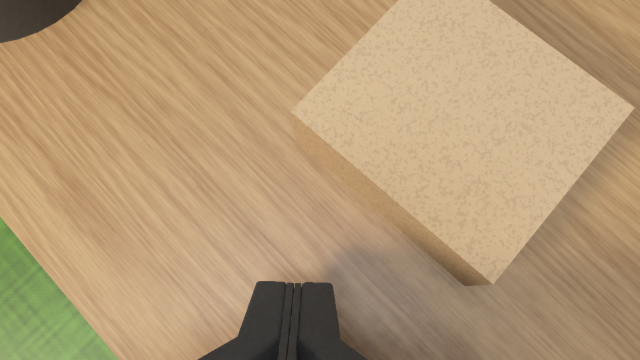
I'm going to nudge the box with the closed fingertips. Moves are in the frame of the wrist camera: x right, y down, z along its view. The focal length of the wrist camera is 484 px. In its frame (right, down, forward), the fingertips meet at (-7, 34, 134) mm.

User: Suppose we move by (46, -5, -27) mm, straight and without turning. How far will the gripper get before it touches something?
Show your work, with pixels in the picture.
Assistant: Path of the gripper's tip: (294, 302) to (496, 310)
Height above the table: 17 mm to 44 mm
Nothing is in the way.
Answer: All the way
